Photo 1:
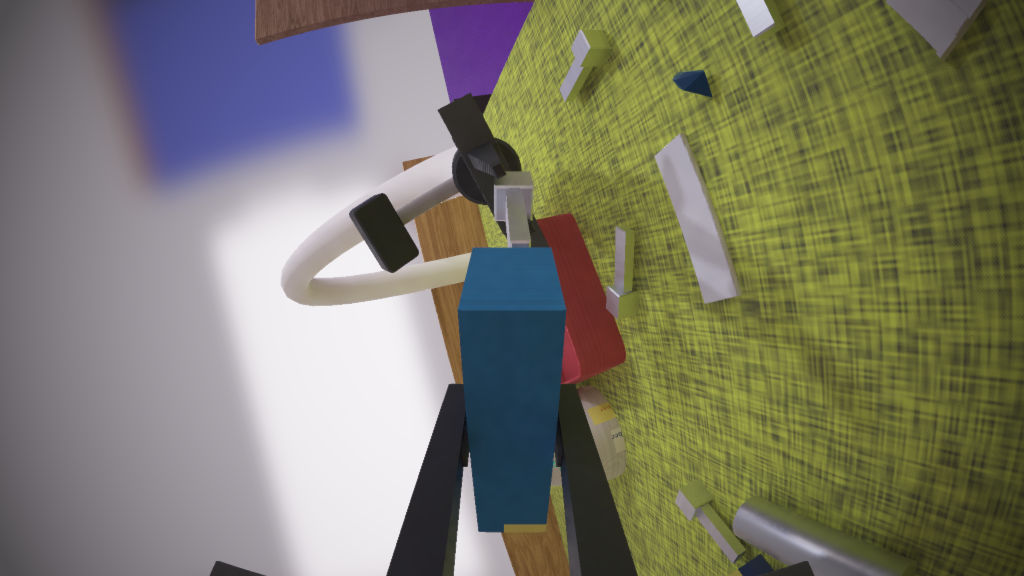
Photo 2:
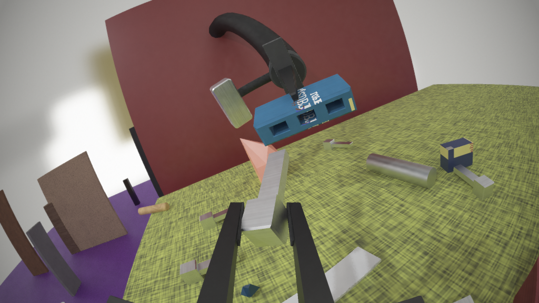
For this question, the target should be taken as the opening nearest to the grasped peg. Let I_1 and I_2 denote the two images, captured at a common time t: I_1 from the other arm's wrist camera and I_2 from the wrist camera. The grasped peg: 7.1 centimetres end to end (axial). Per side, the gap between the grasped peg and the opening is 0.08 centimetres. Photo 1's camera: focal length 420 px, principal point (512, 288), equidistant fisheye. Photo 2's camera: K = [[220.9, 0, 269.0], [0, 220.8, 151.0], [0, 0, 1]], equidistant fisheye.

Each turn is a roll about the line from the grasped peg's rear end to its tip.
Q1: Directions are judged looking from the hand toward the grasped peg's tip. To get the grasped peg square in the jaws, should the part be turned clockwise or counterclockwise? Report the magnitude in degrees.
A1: clockwise, 27 deg
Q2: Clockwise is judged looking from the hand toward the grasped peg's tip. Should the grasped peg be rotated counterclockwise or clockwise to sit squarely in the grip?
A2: clockwise
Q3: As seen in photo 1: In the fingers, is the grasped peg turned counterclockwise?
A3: no
